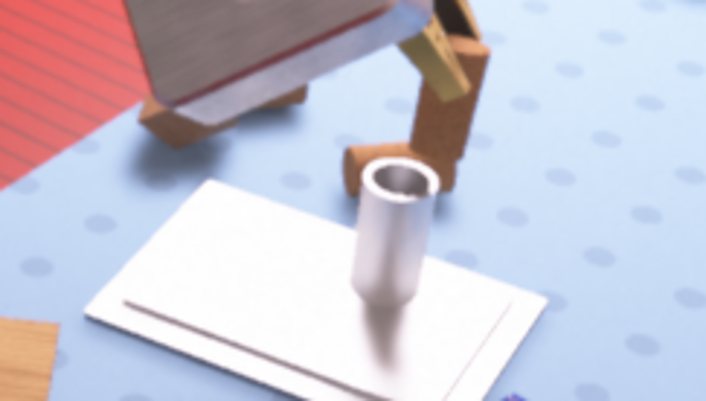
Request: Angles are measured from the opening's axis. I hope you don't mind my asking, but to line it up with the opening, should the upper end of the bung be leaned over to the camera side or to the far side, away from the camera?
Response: Camera side

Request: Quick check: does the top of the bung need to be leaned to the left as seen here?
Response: Yes.

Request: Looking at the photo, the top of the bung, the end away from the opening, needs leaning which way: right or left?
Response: left

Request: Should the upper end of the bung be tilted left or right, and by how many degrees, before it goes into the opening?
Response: Left, 3 degrees

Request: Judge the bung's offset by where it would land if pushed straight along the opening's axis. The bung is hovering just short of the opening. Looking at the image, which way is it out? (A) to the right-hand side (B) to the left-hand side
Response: A

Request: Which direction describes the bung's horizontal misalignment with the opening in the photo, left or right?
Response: Right

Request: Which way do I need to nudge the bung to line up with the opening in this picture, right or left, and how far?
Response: Left, 8.1 mm
